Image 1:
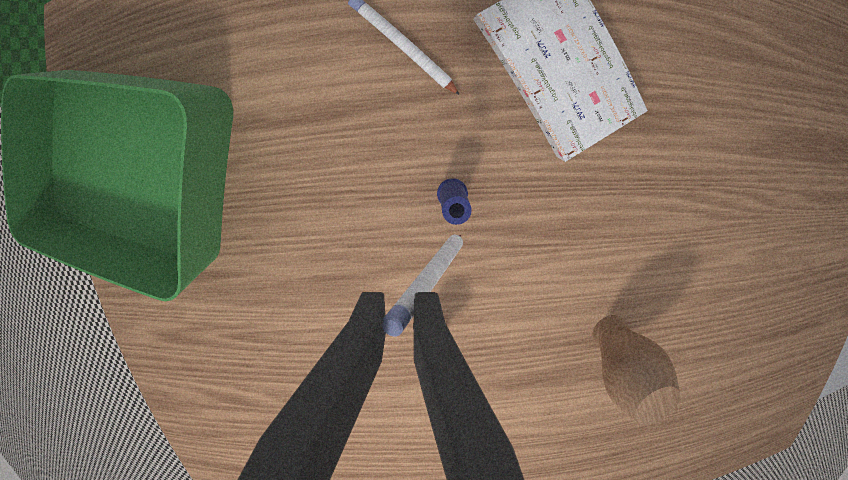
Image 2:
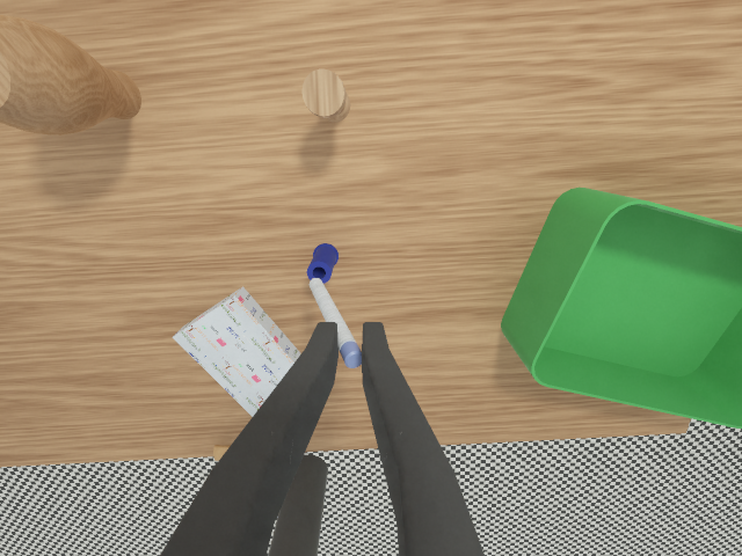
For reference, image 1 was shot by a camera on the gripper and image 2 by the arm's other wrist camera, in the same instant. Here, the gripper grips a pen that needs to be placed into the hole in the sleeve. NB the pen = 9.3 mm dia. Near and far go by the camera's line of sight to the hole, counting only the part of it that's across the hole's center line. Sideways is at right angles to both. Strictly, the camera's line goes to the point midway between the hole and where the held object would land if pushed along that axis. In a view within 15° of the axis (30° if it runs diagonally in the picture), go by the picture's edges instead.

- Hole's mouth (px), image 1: (456, 210)
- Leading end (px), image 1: (460, 235)
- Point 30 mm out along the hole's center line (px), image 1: (460, 225)
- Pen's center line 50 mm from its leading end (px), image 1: (436, 268)
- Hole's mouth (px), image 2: (319, 272)
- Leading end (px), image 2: (312, 278)
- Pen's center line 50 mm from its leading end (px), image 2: (327, 307)
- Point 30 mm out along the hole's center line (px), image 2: (313, 287)
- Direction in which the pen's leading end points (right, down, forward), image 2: [-0.33, -0.35, 0.88]
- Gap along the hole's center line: 29 mm
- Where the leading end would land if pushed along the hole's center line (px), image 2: (318, 265)
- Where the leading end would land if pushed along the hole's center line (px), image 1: (456, 220)
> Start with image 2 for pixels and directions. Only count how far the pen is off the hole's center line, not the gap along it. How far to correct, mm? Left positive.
-3 mm
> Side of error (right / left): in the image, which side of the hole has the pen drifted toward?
Left
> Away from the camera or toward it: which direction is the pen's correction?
Away from the camera.
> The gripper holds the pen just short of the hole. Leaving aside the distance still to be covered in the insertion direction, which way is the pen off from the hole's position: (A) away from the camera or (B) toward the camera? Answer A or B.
B
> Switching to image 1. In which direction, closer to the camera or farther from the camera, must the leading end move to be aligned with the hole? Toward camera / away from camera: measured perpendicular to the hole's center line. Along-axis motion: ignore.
Closer
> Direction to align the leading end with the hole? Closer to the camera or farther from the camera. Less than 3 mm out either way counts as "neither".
Closer
